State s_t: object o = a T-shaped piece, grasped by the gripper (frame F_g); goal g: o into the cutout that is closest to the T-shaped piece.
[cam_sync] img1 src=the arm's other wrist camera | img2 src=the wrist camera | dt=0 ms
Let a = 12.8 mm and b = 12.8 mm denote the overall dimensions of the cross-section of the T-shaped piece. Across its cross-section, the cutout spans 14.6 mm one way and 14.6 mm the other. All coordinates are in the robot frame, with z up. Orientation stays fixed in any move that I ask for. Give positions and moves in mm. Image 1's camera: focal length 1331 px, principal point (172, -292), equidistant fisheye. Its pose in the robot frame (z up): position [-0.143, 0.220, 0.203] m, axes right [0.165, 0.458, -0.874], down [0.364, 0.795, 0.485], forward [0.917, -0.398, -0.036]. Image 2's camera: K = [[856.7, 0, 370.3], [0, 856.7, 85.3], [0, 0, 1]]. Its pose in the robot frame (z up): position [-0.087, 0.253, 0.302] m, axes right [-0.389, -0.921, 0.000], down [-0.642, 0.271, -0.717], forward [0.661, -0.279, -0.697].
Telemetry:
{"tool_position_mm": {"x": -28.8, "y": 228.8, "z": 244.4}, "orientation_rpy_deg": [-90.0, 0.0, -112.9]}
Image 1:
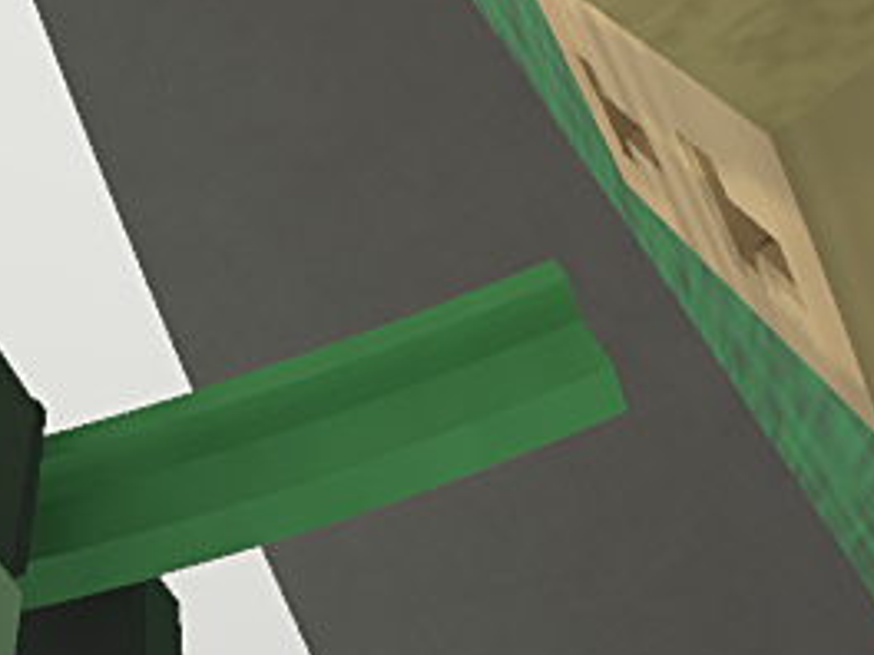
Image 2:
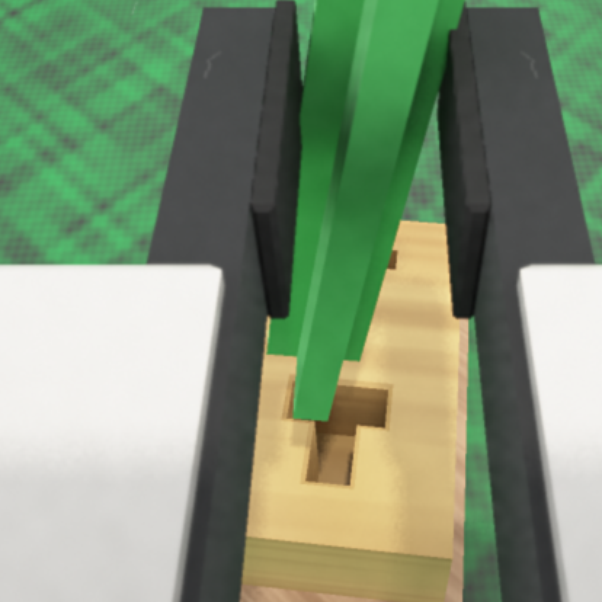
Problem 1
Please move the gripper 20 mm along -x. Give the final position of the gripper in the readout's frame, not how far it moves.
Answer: {"x": -48.8, "y": 228.8, "z": 244.4}
